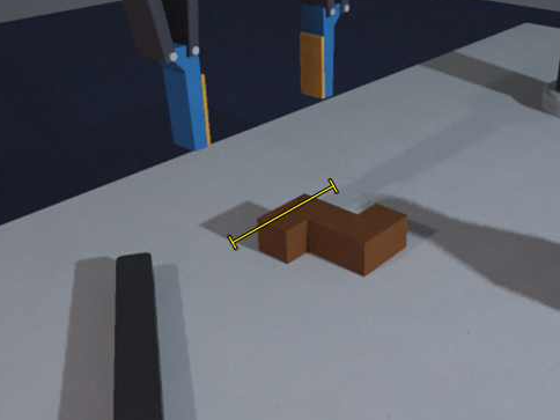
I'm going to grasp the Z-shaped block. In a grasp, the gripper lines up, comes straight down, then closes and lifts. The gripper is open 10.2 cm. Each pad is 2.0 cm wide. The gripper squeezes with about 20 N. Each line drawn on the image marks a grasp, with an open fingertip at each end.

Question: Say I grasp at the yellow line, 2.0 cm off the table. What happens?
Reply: It's held firmly, and lifts cleanly.
